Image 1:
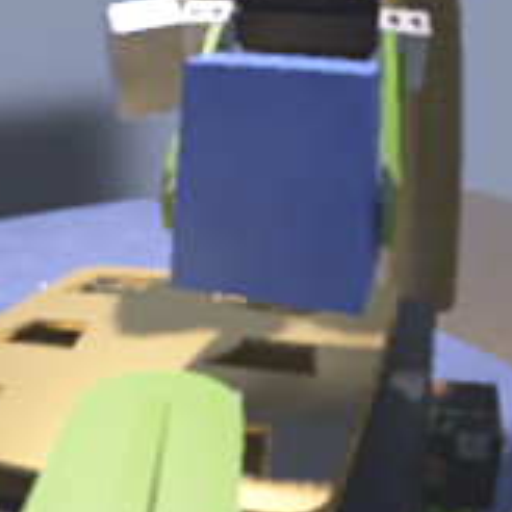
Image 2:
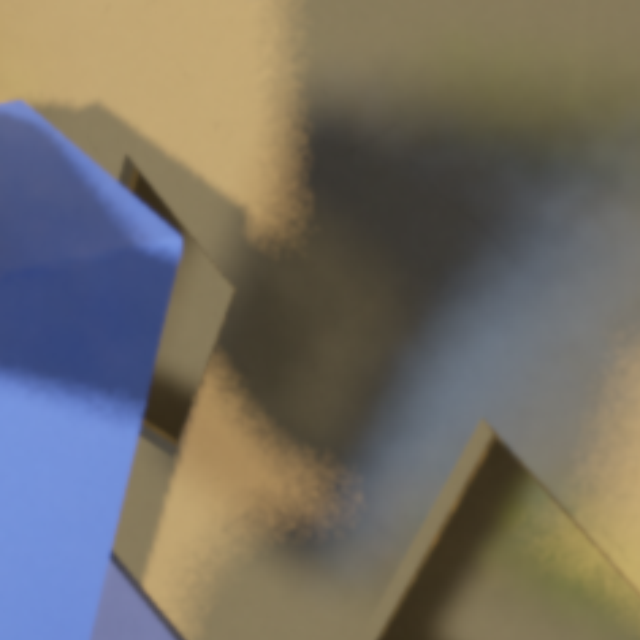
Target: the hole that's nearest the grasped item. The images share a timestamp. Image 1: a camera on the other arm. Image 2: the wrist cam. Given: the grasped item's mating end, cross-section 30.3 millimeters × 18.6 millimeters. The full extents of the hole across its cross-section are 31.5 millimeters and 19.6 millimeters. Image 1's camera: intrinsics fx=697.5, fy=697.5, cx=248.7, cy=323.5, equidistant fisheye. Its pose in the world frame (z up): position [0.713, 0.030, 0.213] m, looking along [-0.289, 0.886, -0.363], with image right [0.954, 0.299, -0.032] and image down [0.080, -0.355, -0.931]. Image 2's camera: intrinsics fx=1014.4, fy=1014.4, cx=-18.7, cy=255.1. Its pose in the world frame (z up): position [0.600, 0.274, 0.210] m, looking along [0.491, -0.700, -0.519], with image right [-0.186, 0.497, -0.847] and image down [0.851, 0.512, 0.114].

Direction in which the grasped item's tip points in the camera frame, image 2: [0.90, -0.15, 0.41]
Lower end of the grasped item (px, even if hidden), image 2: (114,384)

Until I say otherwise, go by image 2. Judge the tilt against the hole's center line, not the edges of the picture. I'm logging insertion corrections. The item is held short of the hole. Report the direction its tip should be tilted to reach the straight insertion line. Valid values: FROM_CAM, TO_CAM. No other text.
FROM_CAM

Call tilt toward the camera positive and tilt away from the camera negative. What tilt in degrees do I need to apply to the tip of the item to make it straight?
-7.0°
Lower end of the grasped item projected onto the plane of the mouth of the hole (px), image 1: (275,342)
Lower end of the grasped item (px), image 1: (274,306)
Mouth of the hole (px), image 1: (268,354)
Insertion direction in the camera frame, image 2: [0.85, -0.11, 0.52]

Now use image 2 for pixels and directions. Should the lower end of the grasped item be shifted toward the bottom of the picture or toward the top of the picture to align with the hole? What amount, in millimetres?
Up, 5.8 mm
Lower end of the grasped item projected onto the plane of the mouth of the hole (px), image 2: (194,365)

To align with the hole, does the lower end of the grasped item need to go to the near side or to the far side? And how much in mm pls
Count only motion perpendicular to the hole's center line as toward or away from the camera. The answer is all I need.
Far side, 7.0 mm

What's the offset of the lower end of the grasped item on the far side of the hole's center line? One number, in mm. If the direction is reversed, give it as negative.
-7.0
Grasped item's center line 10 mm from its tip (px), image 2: (31,403)
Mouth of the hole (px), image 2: (143,323)
